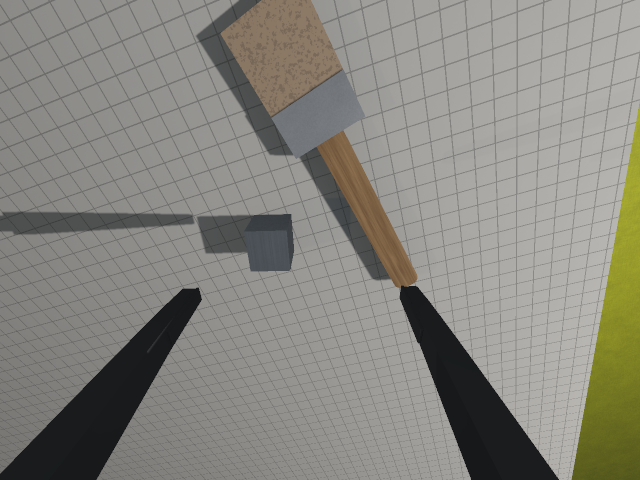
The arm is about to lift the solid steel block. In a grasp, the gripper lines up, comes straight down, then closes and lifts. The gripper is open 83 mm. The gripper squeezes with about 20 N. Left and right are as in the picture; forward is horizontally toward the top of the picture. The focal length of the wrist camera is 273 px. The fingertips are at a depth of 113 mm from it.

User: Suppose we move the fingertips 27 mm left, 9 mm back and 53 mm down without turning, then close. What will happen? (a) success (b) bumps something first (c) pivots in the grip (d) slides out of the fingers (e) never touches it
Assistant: e
